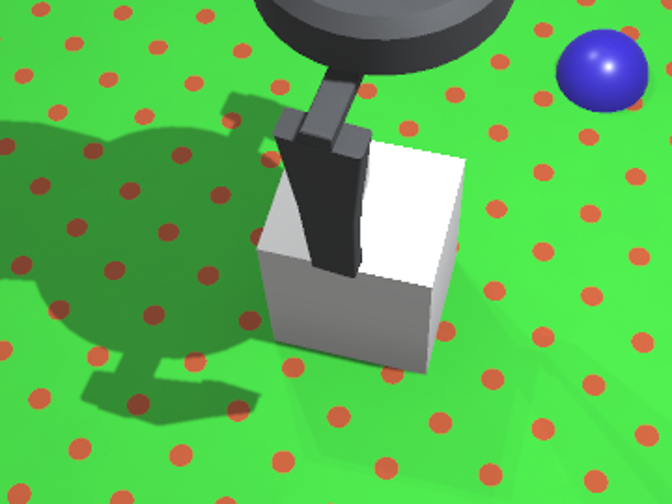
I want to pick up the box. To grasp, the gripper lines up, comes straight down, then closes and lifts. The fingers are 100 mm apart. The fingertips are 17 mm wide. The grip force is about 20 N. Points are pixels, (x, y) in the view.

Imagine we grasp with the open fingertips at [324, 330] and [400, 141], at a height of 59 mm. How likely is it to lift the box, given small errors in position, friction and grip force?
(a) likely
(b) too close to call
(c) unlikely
a
